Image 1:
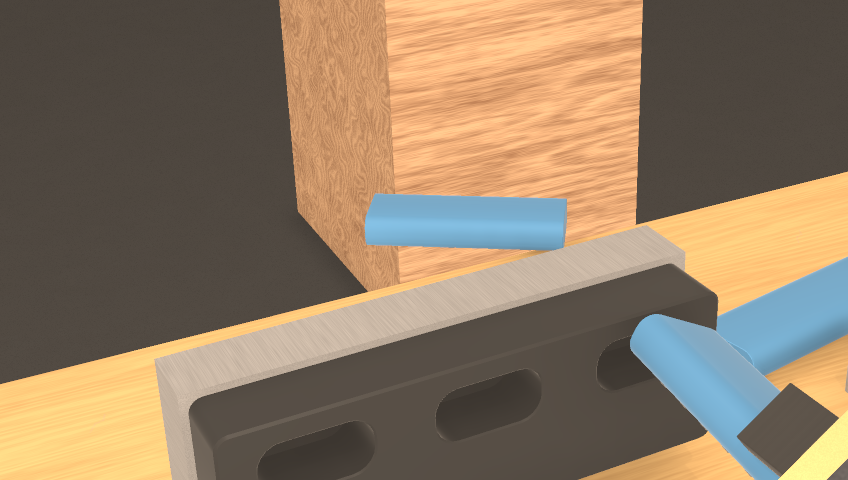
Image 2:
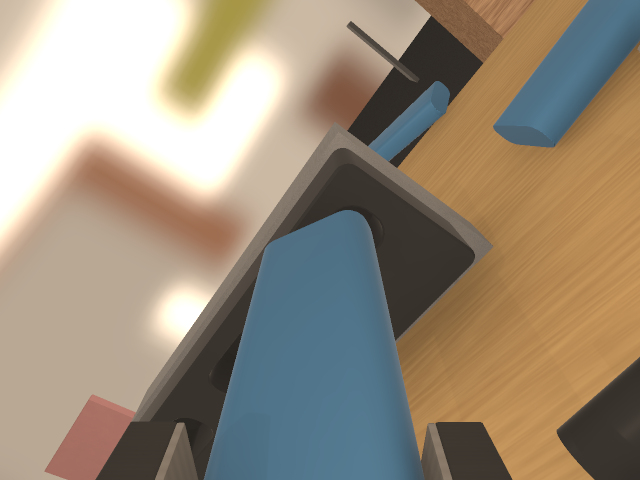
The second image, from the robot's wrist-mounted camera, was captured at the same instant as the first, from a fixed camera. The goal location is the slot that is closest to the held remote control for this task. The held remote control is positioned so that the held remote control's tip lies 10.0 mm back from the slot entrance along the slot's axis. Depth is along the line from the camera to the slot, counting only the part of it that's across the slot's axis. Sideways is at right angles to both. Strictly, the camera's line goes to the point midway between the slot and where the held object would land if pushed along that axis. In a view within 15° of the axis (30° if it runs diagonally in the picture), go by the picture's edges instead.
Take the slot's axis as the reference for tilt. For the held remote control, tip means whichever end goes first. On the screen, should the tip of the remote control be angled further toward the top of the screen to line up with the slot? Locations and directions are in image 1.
No
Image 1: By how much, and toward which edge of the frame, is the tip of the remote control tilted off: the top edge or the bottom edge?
5° toward the top edge
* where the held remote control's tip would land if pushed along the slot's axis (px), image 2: [316, 232]
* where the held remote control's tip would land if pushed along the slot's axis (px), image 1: [656, 327]
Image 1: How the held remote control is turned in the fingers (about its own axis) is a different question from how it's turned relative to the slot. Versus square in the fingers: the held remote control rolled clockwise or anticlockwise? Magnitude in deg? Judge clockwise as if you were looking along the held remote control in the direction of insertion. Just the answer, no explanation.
27° anticlockwise
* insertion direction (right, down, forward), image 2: [-0.02, -0.43, 0.90]
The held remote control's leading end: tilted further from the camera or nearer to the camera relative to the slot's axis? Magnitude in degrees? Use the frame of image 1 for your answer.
2° further
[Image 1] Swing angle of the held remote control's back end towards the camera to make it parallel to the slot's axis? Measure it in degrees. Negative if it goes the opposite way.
-2
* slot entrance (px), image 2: [335, 256]
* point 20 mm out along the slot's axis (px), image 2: [338, 288]
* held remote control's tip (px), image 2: [317, 246]
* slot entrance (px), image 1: [646, 357]
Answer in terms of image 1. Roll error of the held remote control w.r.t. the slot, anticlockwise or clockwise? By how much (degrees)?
28° clockwise
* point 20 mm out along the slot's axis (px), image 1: [682, 386]
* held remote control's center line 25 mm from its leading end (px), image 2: [315, 299]
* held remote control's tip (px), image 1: [674, 341]
